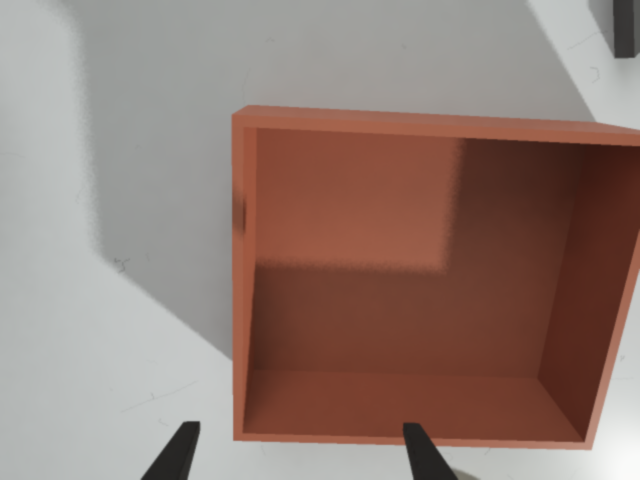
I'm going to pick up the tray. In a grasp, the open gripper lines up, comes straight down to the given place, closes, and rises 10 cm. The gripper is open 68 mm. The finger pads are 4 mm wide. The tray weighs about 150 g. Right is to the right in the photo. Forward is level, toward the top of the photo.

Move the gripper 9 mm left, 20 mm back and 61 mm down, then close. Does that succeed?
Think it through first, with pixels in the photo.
Open fingertips: (210, 374) and (358, 376)
Their height above the table: 25 mm
Way in: clear.
The fingers overlap it by 25 mm from their tips.
Width at the pads: 3 mm
Once gripped, the pads press on it head-on.
Weight: about 150 g
Center of mass: (416, 270), 91 mm horizontally from the middle of where it's gripped
The pads can hold that.
Answer: Yes.

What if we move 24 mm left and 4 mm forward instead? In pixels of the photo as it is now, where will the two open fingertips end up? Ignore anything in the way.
(128, 416) and (333, 417)
